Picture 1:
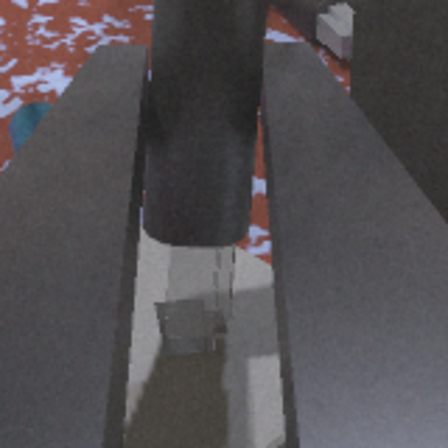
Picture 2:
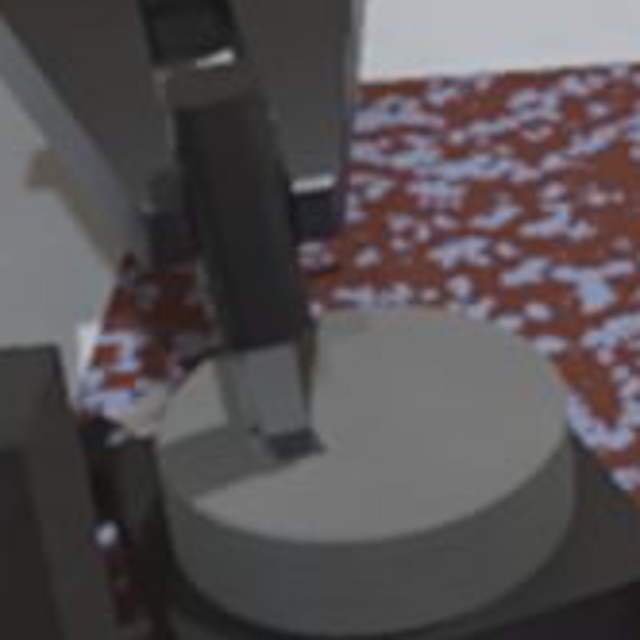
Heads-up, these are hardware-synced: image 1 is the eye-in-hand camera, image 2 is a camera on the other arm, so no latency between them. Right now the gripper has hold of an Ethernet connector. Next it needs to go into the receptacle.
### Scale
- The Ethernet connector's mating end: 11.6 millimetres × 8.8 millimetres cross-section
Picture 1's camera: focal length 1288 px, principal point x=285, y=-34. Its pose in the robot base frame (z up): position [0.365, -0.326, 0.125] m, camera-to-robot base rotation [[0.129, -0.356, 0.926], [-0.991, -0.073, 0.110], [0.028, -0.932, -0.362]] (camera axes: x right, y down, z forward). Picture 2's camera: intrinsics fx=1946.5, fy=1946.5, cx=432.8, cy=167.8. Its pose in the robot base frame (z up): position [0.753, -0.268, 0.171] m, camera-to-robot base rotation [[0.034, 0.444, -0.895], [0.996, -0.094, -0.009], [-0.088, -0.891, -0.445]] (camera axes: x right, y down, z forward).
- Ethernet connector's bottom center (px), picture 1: x=190, y=312
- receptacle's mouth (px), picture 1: x=184, y=325
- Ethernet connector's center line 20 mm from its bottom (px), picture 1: x=198, y=187
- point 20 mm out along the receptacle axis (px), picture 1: x=184, y=204
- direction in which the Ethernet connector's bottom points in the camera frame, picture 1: [-0.08, 0.93, 0.35]
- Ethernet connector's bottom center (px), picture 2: x=281, y=410
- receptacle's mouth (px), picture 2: x=291, y=437
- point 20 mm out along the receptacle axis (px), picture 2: x=274, y=321
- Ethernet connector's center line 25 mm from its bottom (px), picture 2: x=250, y=264
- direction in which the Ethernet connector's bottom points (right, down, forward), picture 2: [0.14, 0.88, 0.46]
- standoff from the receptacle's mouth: 3.7 mm
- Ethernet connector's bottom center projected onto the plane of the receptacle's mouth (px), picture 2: x=284, y=431
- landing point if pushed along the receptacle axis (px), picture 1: x=190, y=334

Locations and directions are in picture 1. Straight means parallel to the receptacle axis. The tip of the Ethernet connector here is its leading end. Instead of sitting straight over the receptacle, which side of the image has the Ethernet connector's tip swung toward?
Left

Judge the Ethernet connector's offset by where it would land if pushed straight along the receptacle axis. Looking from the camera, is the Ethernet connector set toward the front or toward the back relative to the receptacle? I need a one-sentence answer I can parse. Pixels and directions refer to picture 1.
It is set toward the front.

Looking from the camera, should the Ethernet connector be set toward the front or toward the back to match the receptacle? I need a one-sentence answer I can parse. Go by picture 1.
It should be set toward the back.

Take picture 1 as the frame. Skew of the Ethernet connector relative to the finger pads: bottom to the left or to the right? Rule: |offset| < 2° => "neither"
left

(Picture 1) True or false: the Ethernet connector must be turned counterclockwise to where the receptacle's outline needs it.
True

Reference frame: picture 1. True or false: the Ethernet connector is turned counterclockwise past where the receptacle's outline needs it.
False
